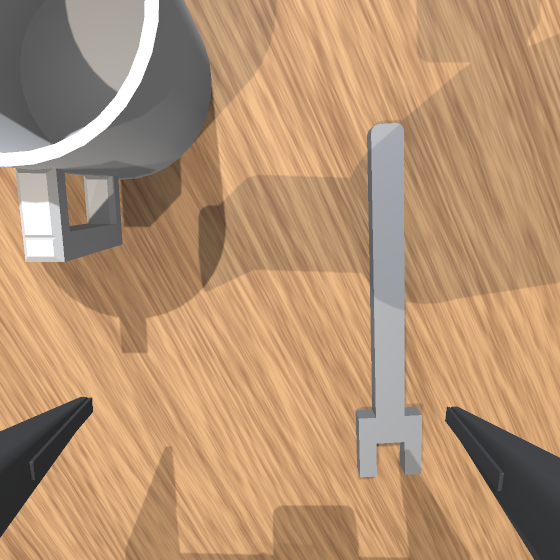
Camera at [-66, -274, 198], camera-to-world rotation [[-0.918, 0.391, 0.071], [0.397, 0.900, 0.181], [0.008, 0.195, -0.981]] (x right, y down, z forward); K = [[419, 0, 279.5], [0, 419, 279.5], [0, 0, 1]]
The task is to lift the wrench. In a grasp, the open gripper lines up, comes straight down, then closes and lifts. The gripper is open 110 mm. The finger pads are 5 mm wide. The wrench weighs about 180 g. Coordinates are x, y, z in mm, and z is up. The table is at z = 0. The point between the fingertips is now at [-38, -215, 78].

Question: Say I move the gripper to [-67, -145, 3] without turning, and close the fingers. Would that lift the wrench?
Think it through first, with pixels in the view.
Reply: Open fingertips: [271, 428] and [484, 433]
Their height above the table: 3 mm
Way in: clear.
The fingers overlap it by 6 mm from their tips.
Width at the pads: 31 mm
Once gripped, the pads press on it head-on.
Weight: about 180 g
Center of mass: [387, 327], 57 mm horizontally from the middle of where it's gripped
The pads can hold that.
Answer: Yes
